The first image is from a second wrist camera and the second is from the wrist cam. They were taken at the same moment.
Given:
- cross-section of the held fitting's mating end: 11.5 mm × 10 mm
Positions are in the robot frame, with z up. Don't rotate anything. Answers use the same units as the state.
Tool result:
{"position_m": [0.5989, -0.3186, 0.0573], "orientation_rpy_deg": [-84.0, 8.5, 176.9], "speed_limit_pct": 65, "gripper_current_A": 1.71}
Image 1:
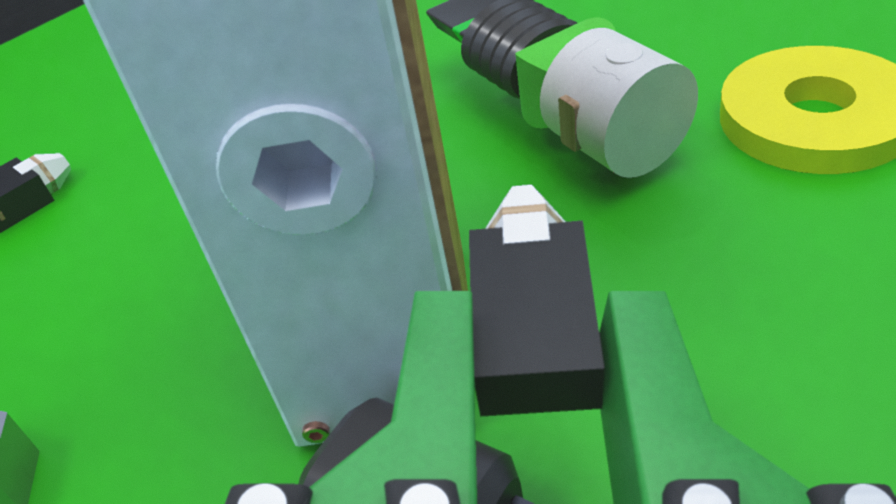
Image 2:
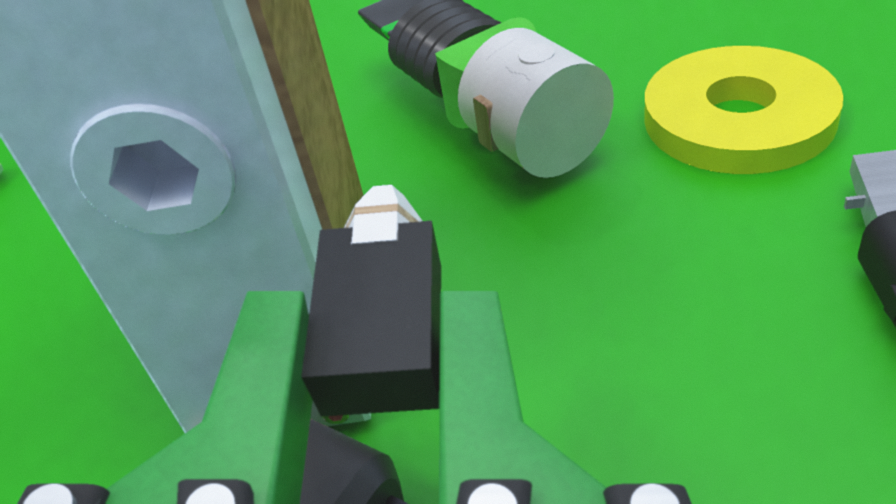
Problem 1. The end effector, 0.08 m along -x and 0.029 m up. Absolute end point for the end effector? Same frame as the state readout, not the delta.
[0.5189, -0.3186, 0.0863]
